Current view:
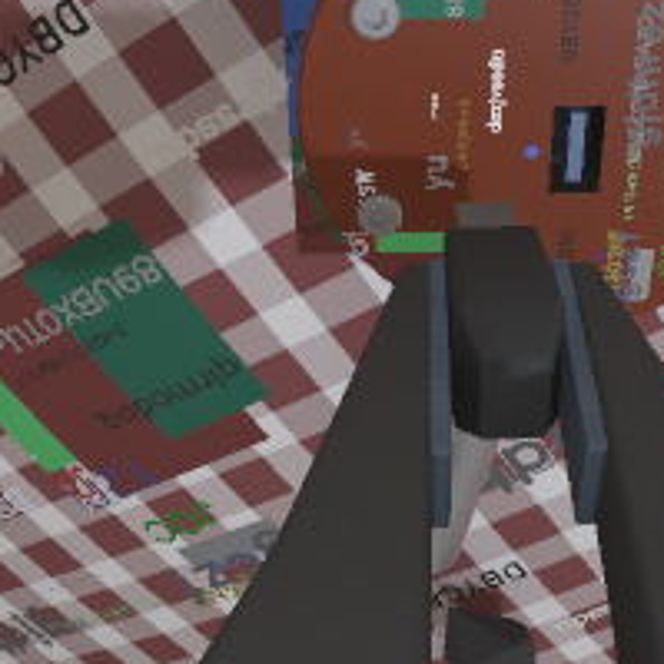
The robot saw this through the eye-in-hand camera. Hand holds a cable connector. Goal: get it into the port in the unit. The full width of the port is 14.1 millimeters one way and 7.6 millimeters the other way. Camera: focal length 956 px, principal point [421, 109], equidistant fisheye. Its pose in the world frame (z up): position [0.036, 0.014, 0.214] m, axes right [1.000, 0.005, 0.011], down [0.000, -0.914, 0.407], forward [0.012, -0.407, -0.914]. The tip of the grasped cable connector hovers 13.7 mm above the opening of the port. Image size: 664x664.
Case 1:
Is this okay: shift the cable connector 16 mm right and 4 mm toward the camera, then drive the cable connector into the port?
No. Swing the cable connector's rear end 3° left and 5° away from the camera, pivoting on its tip. Then make that move, and guide it straight in.
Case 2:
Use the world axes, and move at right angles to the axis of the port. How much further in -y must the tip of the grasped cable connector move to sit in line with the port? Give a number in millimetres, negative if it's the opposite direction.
-8
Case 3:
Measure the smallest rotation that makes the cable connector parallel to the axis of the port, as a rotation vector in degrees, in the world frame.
[6, -2, 0]
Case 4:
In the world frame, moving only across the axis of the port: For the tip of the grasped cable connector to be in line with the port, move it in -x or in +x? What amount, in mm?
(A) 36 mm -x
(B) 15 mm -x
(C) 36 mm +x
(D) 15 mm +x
D
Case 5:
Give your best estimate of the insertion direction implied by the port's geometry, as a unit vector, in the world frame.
[0.00, 0.00, -1.00]
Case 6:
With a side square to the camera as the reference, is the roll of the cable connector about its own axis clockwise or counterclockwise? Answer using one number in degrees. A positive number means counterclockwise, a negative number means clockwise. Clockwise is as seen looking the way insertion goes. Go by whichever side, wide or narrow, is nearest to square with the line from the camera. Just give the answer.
-13
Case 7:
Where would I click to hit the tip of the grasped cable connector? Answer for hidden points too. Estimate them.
[481, 248]
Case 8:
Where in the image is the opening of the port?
[576, 150]
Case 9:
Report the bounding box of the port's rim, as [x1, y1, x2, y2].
[548, 105, 606, 193]
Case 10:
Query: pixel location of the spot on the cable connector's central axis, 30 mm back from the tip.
[509, 372]
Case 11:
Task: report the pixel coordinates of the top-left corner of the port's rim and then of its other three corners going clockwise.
[553, 105], [606, 105], [598, 192], [548, 193]
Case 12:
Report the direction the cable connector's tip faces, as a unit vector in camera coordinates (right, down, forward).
[-0.04, -0.31, 0.95]
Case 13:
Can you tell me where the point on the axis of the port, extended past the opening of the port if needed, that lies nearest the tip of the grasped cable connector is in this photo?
[592, 196]
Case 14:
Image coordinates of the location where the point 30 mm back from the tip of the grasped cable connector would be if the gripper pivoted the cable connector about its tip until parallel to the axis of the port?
[498, 394]
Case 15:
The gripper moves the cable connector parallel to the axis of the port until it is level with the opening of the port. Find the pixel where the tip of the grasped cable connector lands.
[475, 198]
